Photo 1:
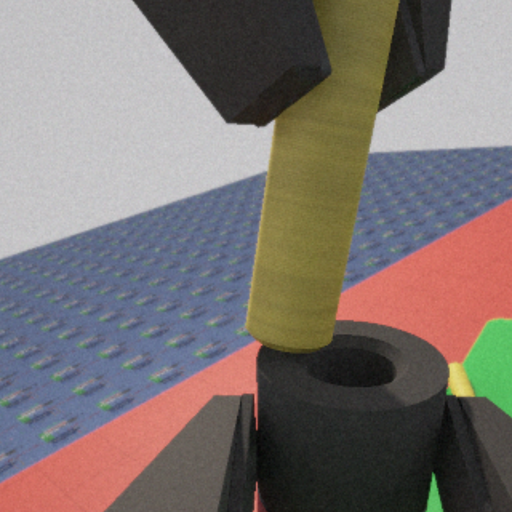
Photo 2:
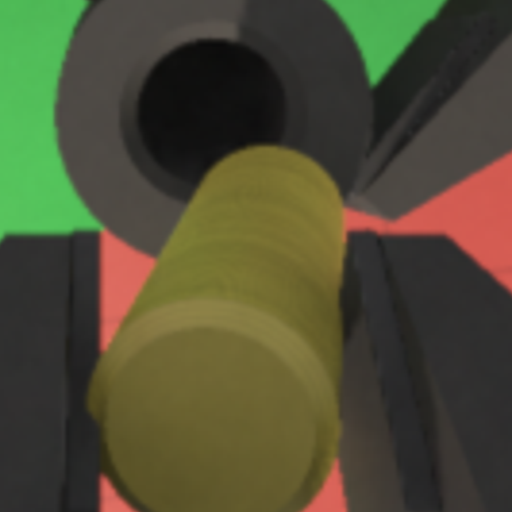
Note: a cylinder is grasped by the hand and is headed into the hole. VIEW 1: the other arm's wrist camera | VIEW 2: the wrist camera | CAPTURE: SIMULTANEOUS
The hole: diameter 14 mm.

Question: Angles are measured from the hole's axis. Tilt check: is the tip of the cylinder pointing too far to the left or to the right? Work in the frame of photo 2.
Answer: right
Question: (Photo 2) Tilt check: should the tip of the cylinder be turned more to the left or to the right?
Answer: left
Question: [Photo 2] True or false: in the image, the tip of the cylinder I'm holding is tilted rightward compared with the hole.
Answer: True
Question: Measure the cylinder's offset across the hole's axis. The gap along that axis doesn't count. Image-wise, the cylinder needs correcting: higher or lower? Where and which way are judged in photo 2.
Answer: Higher
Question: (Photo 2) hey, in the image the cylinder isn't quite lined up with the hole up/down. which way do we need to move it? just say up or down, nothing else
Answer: up
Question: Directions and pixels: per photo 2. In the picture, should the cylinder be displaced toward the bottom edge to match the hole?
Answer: No
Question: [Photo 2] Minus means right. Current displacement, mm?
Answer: -5 mm
